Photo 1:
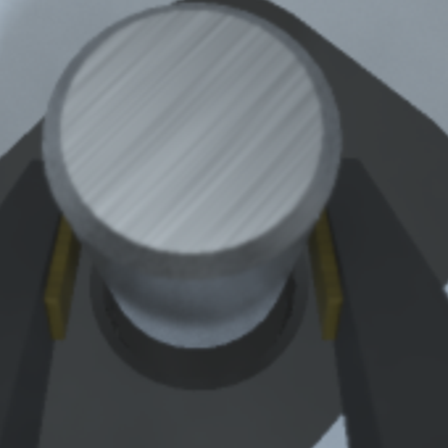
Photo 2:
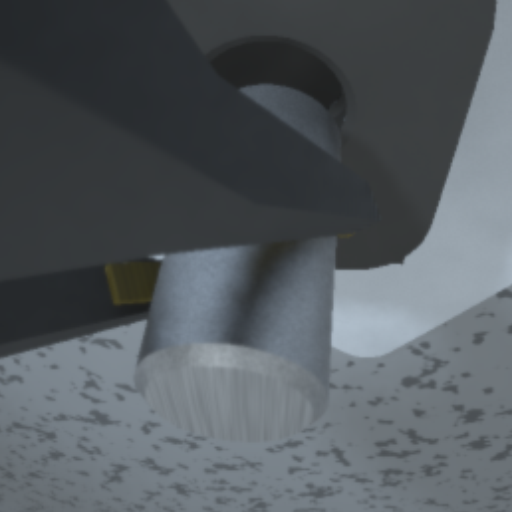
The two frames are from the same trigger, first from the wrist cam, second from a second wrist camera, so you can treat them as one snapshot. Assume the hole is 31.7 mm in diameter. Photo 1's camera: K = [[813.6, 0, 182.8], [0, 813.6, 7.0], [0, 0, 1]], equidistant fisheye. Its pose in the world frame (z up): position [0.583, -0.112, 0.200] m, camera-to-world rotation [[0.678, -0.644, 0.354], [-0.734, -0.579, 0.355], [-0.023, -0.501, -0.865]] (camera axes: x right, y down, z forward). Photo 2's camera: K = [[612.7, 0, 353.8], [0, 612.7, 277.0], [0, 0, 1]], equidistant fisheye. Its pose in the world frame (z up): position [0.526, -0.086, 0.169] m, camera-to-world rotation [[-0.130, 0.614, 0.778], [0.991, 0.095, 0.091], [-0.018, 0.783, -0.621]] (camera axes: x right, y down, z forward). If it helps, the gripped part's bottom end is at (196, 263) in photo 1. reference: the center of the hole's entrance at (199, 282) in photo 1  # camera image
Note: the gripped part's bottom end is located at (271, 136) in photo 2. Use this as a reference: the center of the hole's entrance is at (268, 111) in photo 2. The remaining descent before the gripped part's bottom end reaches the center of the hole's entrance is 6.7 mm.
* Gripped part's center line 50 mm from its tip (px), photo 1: (192, 155)
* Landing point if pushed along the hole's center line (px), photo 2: (275, 116)
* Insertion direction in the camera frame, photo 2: [0.02, -0.78, 0.62]
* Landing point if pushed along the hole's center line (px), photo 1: (196, 271)
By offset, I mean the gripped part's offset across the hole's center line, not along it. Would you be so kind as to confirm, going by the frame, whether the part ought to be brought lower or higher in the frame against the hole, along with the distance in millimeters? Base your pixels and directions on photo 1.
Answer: Lower, 1.8 mm
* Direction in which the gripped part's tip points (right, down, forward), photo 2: [0.02, -0.78, 0.62]
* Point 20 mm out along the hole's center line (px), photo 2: (255, 176)
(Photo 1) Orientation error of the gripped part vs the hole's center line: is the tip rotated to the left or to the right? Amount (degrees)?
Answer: 0°
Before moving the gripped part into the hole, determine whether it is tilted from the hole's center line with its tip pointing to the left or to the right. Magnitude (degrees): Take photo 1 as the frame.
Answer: 0°
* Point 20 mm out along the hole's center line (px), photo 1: (198, 255)
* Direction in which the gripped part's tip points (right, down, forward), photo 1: [0.02, 0.50, 0.86]
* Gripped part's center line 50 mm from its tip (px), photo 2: (235, 358)
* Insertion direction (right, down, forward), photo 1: [0.02, 0.50, 0.87]
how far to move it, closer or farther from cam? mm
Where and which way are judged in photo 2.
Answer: closer, 0.9 mm
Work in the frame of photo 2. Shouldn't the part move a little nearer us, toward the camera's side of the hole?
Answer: Yes
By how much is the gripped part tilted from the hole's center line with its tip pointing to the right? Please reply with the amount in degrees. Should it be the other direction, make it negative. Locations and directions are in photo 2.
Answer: 0
